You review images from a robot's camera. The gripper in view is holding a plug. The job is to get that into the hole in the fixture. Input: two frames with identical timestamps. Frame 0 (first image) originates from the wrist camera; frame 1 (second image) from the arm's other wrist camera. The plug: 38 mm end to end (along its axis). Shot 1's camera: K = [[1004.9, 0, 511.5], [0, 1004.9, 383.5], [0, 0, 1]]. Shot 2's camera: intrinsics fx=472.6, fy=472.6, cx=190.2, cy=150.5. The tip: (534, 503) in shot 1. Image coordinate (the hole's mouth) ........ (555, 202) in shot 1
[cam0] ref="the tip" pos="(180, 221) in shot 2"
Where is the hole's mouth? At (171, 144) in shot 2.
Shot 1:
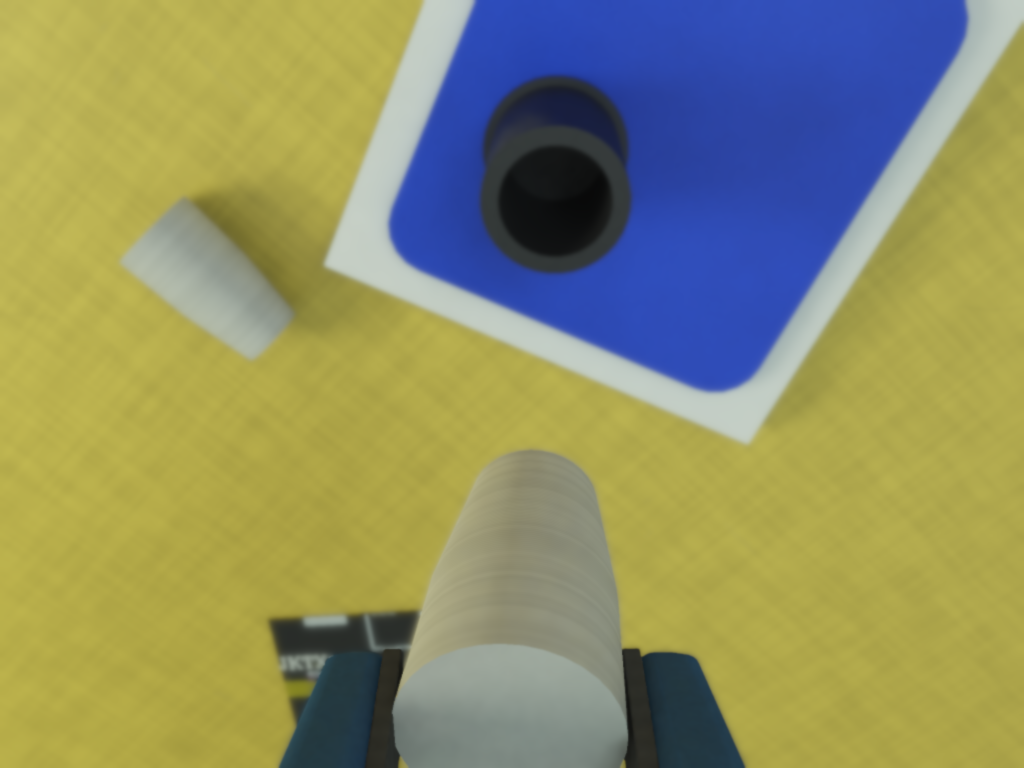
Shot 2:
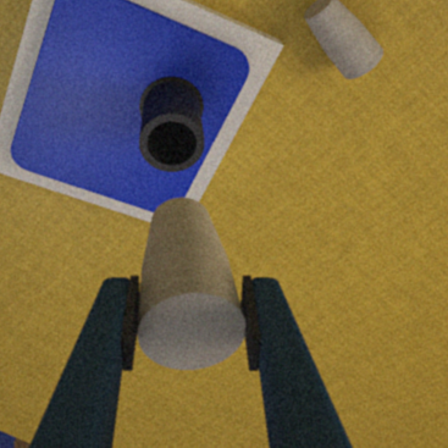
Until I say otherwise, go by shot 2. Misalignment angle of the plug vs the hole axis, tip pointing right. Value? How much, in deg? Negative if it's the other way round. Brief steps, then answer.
Tip at (180, 221)
30 mm back along its center line: (189, 303)
If it were straight, that would be at (183, 305)
The difference has a component of 5.8 px right
At about 4.54 px/mm, that's 5.8 / 4.54 = 1.3 mm
Its back end leans asin(1.3 / 30) = 2° that way, so its tip points left
Answer: -2
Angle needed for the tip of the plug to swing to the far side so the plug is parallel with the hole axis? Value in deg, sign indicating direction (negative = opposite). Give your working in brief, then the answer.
If it were straight, the plug would be seen about 37° from end-on
It's seen about 37° from end-on
Its back end leans 37 - 37 = 0°
Answer: 0
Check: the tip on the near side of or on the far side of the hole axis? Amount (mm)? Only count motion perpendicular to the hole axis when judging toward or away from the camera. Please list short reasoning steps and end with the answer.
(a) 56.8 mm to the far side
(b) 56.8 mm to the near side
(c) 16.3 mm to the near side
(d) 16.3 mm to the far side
Shot 2: tip at (180, 221), hole at (171, 144)
Shot 1: tip at (534, 503), hole at (555, 202)
Let g be the gap along the axis, d the offset away from shot 2's camera, and s the offset to the right in shot 2
s ≈ 2.4 mm
In shot 2 it looks 21.5 mm out along the axis: 0.47 g + 0.88 d - 0.01 s = 21.5
In shot 1 it looks 37.7 mm out along the axis: 0.29 g - 0.96 d - 0.01 s = 37.7
Solving: g = 76.2 mm, d = -16.3 mm
Answer: c
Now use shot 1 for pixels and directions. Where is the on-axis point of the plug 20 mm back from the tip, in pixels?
(522, 607)
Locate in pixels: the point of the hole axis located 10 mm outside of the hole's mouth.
(555, 218)
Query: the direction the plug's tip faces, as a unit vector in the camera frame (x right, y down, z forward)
[0.08, -0.47, 0.88]
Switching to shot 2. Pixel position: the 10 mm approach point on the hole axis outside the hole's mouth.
(172, 155)
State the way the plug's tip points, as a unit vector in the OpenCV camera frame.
[-0.08, -0.47, 0.88]
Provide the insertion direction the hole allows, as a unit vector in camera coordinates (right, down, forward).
[-0.04, -0.48, 0.87]
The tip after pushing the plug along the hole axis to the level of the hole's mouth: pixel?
(176, 109)
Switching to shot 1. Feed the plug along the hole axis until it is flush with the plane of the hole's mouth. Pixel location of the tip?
(541, 284)
